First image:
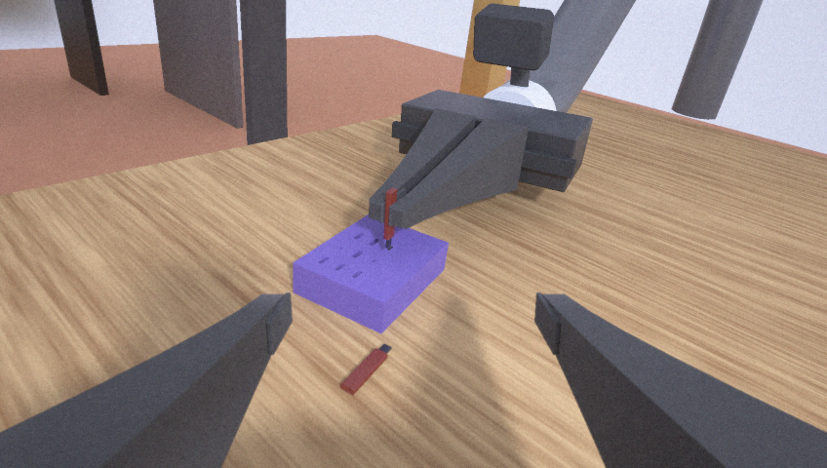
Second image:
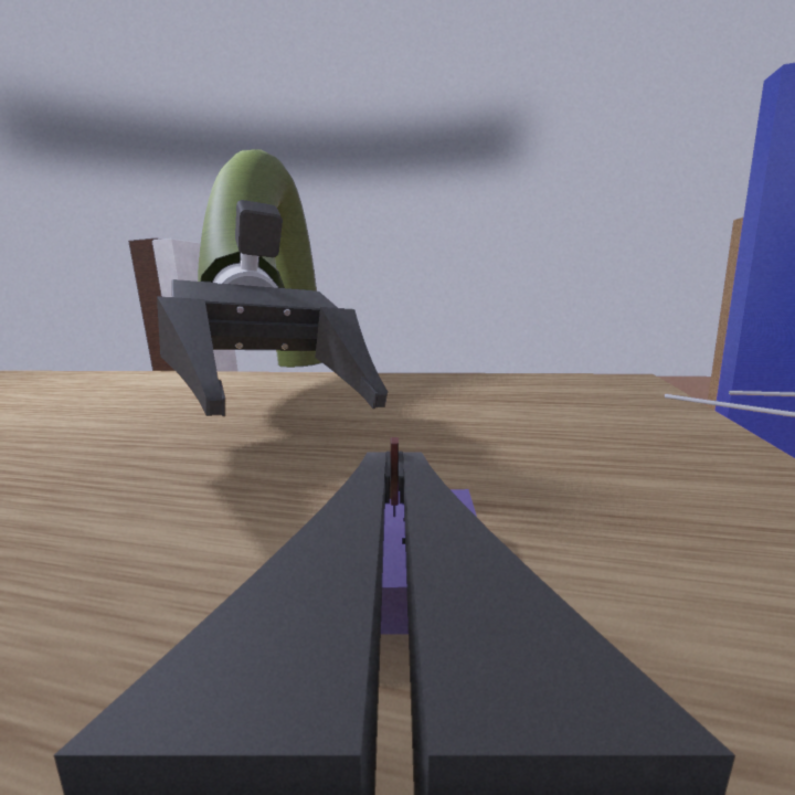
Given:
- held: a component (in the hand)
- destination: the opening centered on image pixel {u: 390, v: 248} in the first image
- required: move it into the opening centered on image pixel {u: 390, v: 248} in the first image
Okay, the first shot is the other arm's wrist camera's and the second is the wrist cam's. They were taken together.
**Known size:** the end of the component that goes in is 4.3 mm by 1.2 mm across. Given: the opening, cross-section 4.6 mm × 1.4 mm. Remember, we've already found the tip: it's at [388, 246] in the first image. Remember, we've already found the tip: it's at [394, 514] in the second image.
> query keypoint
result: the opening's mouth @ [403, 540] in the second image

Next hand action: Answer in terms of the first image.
Tilt the component's top 2° to the right, pivoting on its tip. Shift the component 0.9 mm to the right and 8.9 mm away from the viewer. Then slide it straight in.
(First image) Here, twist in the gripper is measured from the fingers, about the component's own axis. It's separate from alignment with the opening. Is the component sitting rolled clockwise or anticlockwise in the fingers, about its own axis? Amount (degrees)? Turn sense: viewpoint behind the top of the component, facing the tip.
Hard to tell from this view: probably between 24° clockwise and 9° anticlockwise. A closer look or another angle would help.
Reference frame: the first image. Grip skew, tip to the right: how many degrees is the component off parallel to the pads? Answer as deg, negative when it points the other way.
0
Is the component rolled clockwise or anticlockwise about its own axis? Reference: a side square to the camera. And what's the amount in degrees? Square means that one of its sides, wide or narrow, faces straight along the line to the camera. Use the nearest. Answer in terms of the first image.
Hard to tell from this view: probably between 64° clockwise and 11° clockwise. I'd look again from closer, or from another side.
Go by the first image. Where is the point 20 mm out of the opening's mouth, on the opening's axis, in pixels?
[393, 213]
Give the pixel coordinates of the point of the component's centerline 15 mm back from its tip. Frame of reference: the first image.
[390, 219]
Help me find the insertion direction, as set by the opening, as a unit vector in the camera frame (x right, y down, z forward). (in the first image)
[-0.11, 0.87, 0.49]
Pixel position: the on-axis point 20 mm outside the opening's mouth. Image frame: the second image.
[401, 490]
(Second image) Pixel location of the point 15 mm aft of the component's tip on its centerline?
[394, 478]
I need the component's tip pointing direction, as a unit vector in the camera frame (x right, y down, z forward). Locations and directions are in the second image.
[0.00, 0.97, 0.25]
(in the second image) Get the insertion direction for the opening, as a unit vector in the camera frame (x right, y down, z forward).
[0.04, 0.97, 0.25]
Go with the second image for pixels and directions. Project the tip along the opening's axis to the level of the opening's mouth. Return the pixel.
[395, 528]
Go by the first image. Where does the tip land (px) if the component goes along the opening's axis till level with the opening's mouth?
[387, 257]
